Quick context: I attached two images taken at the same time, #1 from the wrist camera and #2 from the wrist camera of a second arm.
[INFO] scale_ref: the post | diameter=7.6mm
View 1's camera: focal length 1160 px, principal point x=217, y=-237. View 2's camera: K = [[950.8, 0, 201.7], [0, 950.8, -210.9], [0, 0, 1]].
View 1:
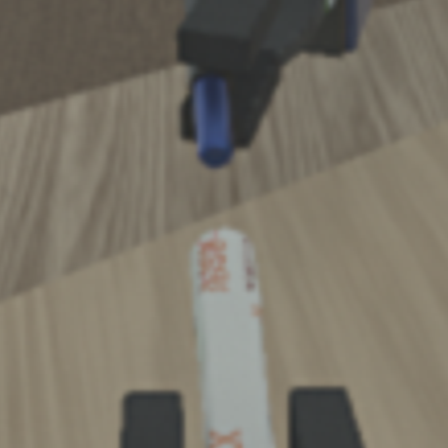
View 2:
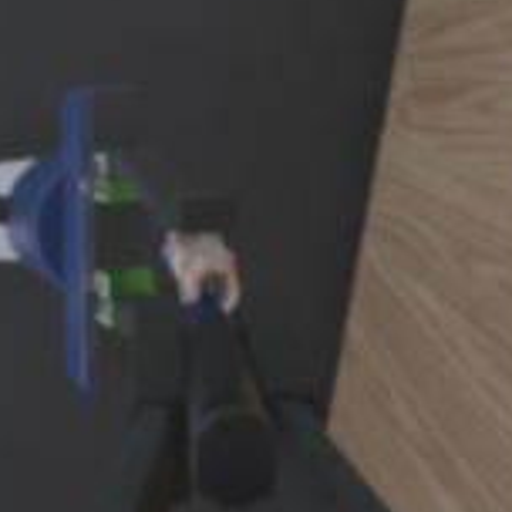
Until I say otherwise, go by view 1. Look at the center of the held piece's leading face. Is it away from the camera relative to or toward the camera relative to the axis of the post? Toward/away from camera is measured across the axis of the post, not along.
away
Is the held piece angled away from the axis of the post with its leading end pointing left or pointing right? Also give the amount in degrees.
0.0°
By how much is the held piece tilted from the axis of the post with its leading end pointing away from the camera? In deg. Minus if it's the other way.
+2.2
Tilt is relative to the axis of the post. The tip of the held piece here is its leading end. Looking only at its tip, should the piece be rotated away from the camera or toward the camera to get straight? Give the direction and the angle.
Toward the camera, 2.2°
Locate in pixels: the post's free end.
x=216, y=157
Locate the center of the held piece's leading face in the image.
x=222, y=255
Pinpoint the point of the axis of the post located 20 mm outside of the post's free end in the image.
x=220, y=220
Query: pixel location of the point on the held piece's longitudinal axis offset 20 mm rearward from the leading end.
x=229, y=331
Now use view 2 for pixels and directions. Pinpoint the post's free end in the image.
x=207, y=311
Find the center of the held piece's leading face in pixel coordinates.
x=213, y=290
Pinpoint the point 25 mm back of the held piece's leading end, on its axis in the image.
x=206, y=274
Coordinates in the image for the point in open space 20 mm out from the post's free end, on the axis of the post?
x=204, y=295
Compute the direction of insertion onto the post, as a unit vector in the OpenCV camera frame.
[0.03, -0.33, -0.94]
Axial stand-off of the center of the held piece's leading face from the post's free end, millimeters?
26.8 mm
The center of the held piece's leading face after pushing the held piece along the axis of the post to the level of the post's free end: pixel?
x=218, y=310
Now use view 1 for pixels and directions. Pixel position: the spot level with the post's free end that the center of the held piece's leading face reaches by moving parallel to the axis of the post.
x=216, y=166
